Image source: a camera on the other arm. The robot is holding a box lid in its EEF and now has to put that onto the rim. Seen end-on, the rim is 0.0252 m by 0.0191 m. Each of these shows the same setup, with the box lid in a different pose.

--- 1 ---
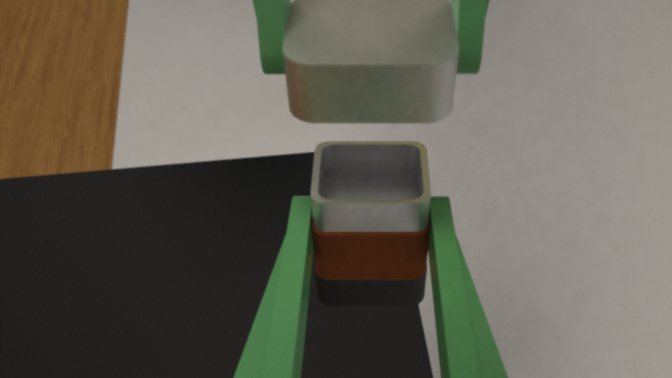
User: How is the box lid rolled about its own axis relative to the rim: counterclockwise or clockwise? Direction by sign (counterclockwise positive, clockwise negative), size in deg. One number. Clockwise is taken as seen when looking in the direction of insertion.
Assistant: 0

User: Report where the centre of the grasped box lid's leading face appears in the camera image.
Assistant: (370, 84)

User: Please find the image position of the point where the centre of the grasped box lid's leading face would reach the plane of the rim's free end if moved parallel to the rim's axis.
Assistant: (370, 170)

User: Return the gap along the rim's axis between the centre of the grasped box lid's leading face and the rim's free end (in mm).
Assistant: 23.2 mm

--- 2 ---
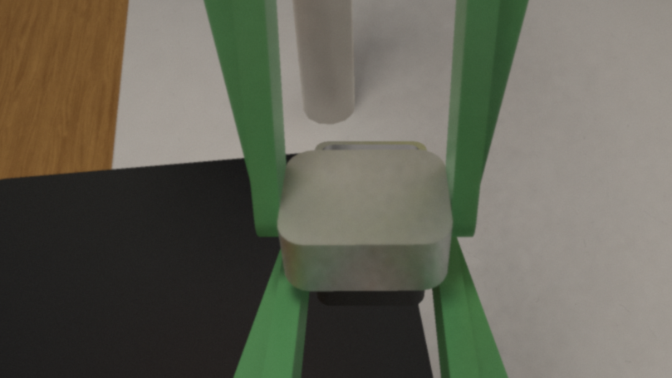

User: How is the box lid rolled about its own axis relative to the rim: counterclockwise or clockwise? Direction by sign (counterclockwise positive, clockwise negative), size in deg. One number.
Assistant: 0

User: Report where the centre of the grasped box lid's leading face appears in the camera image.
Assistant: (366, 240)

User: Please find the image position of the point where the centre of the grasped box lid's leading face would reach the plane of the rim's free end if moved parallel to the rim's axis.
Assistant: (366, 242)

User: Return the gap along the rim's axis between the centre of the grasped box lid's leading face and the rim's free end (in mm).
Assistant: 0.6 mm
